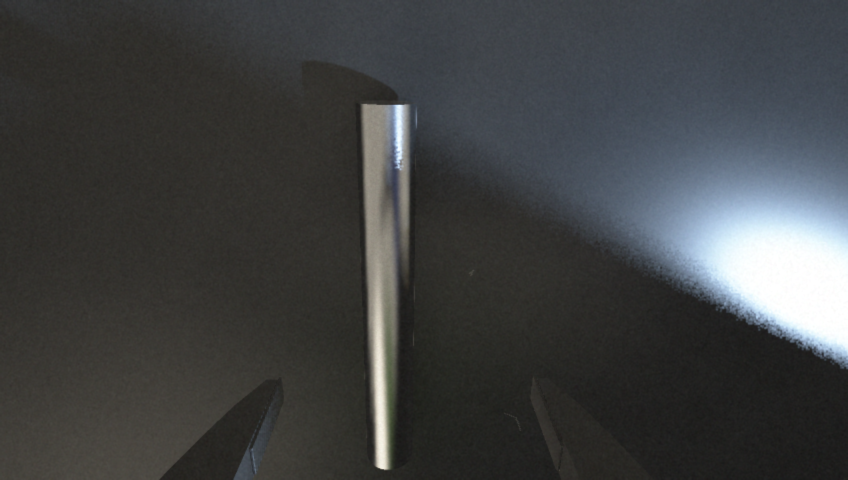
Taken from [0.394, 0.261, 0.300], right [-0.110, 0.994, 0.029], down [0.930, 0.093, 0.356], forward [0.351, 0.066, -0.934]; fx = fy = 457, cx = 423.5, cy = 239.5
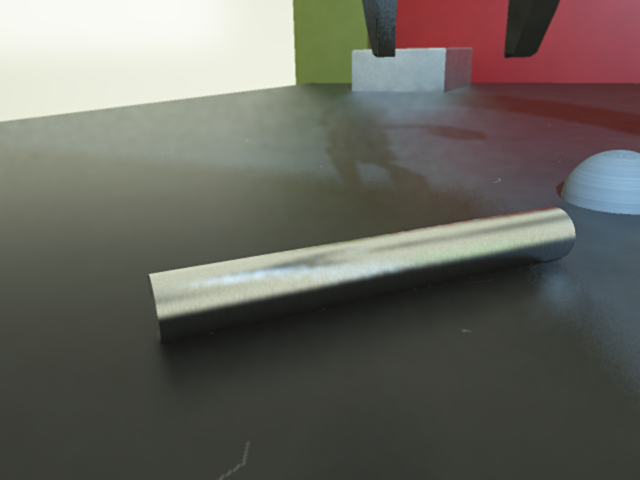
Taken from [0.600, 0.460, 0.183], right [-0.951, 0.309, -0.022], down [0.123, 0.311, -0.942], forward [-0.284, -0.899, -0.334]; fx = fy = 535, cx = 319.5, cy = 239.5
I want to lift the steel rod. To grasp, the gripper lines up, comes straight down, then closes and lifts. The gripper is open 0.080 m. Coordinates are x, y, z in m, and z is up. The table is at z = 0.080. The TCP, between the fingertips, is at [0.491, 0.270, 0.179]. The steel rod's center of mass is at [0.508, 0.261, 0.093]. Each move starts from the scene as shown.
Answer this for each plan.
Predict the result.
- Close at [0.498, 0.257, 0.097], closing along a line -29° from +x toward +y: It slips out of the fingers as they lift.
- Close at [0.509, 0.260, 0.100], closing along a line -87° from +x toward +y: It slips out of the fingers as they lift.
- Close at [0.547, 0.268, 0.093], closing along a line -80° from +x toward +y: It swings in the fingers, since they grip too far from its center of mass.
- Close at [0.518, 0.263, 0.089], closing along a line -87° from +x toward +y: It's held firmly, and lifts cleanly.
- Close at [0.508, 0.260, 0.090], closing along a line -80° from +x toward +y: It's held firmly, and lifts cleanly.
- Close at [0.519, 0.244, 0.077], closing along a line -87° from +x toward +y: A finger hits the table on the way in.
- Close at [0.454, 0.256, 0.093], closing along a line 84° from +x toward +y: It swings in the fingers, since they grip too far from its center of mass.
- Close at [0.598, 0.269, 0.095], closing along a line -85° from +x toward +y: It swings in the fingers, since they grip too far from its center of mass.
